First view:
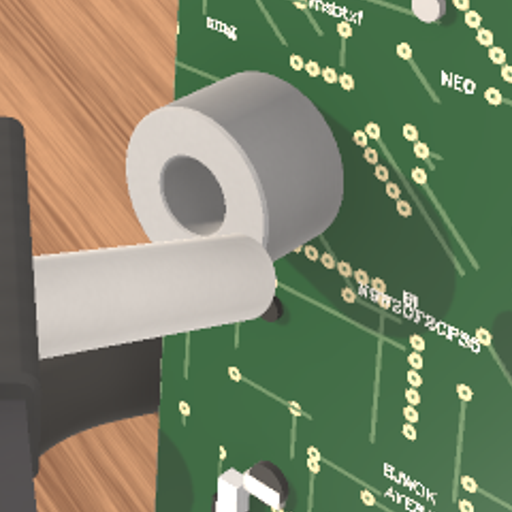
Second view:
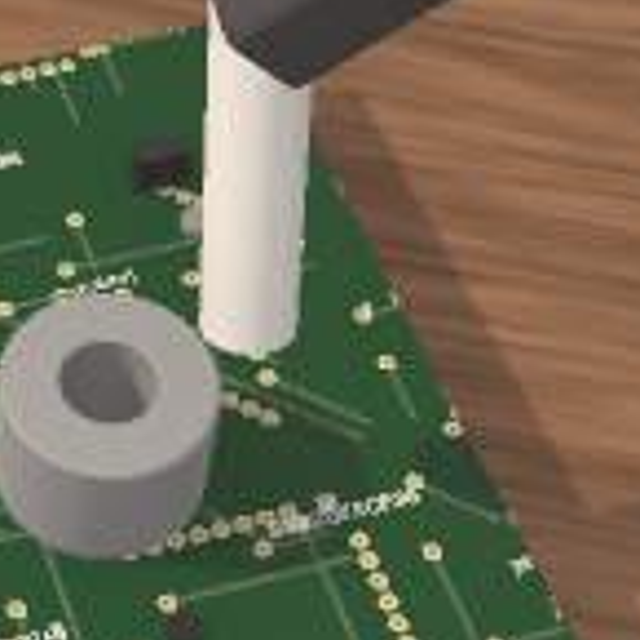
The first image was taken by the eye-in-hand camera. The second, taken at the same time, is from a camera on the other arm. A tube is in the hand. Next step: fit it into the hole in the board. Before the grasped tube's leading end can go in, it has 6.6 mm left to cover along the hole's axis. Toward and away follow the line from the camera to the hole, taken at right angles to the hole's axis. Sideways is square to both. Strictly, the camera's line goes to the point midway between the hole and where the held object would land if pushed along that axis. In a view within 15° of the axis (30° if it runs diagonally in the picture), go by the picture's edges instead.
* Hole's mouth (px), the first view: [192, 196]
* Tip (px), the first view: [240, 276]
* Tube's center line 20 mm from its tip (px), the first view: [129, 293]
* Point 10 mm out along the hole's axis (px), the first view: [134, 226]
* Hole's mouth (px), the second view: [110, 380]
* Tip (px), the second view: [247, 325]
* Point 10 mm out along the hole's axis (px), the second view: [118, 316]
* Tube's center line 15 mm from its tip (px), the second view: [254, 185]
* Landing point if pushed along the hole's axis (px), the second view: [238, 367]
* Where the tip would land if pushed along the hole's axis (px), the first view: [277, 254]

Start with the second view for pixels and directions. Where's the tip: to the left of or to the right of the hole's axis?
Right

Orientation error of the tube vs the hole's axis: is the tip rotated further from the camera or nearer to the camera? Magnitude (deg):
17° nearer

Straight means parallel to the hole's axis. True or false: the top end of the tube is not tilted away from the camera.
False

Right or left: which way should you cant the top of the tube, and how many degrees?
Right, 7 degrees

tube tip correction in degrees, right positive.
-7

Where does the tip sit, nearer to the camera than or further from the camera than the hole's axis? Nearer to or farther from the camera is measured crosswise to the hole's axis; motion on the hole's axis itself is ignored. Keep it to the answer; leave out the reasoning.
Further

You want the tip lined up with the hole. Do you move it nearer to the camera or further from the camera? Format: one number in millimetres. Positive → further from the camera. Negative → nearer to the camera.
-4.0

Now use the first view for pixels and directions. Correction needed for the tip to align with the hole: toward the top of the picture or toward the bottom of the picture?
Up

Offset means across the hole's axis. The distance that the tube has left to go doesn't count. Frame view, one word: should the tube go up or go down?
up

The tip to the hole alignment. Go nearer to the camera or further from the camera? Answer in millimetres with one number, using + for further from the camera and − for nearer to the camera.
+7.4

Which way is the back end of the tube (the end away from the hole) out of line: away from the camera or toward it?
Toward it

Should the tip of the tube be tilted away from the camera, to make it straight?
No
